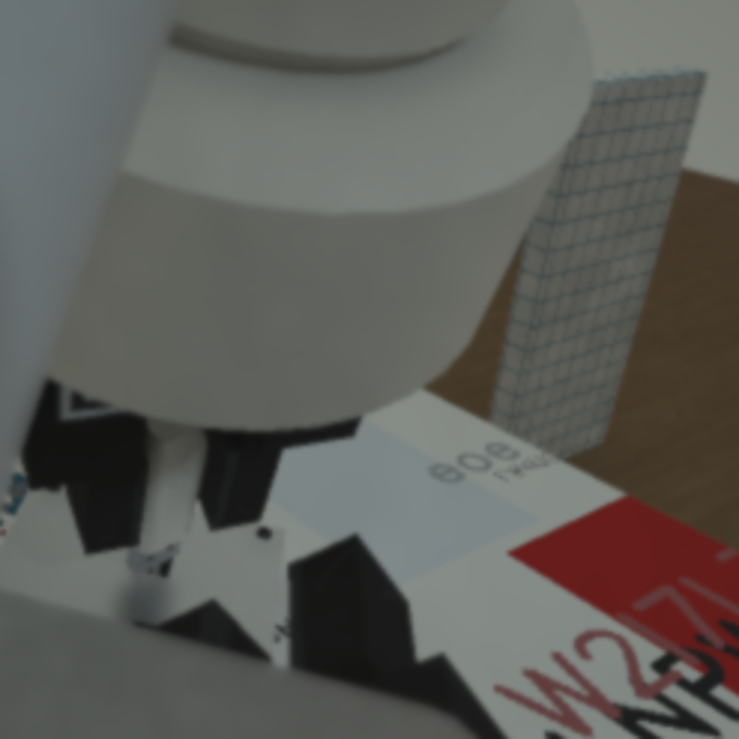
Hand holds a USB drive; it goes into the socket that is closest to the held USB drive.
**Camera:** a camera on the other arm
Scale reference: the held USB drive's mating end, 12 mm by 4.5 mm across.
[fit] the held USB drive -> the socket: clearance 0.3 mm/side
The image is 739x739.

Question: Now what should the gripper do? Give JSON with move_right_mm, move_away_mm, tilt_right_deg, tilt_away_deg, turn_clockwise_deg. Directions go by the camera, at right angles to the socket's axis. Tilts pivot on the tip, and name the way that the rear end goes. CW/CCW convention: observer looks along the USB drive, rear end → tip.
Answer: {"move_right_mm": 2.2, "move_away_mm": 5.3, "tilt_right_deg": 0, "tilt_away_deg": 22, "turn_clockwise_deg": -42}

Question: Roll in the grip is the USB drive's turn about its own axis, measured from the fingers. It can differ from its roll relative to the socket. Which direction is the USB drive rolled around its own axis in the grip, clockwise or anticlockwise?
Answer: Anticlockwise

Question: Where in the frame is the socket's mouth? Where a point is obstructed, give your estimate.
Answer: [161, 560]

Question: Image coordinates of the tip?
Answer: [152, 558]

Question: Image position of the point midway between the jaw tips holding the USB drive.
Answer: [164, 508]

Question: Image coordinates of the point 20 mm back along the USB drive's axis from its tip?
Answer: [160, 508]

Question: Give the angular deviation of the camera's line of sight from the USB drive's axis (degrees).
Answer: 33

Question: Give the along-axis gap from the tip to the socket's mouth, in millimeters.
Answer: 3.8

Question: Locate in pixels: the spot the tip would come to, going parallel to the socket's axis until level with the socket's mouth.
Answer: [150, 571]

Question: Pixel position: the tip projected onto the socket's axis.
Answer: [164, 547]

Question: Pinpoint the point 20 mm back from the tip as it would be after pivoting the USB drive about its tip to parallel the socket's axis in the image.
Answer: [165, 484]
